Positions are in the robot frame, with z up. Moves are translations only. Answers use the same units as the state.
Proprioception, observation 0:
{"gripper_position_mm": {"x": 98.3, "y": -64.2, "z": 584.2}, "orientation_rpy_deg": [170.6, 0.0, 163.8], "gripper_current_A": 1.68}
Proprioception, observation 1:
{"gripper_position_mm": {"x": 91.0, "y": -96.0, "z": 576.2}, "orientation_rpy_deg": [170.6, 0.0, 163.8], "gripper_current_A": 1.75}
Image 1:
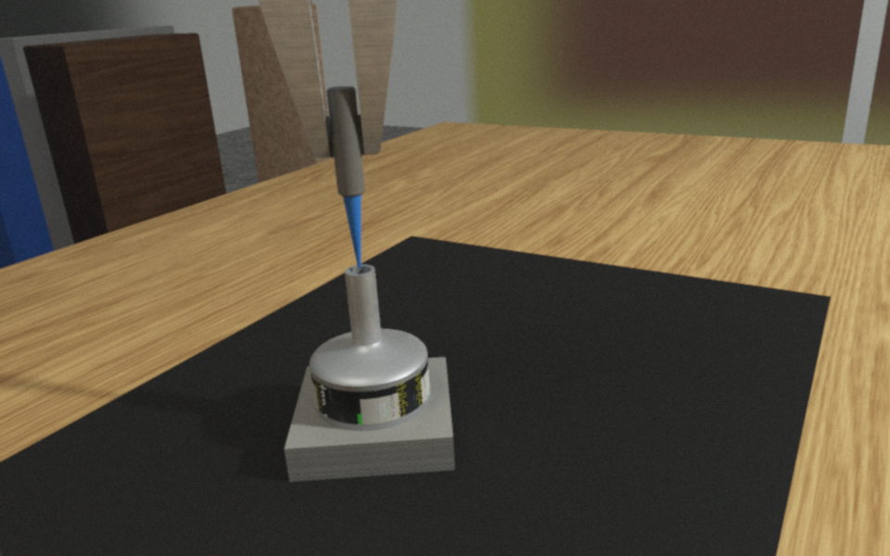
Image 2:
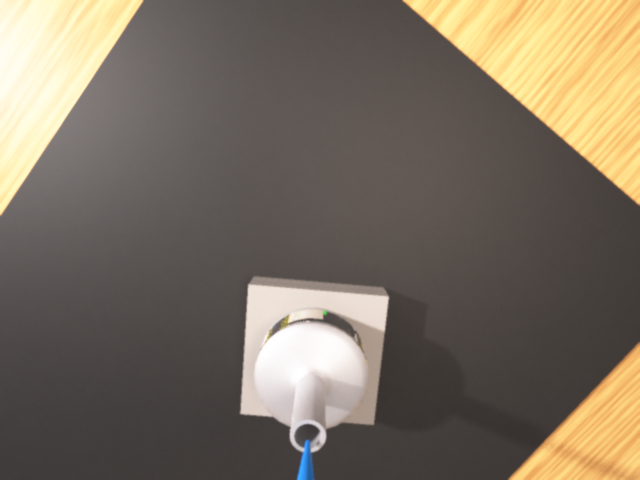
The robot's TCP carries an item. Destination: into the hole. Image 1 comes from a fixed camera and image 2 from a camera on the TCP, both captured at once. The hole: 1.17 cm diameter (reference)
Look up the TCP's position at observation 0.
{"x": 98.3, "y": -64.2, "z": 584.2}

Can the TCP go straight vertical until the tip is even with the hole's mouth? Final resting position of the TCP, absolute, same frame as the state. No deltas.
{"x": 91.0, "y": -96.0, "z": 575.1}

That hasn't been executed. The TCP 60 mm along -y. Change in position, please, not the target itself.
{"x": 0.0, "y": -60.0, "z": 0.0}
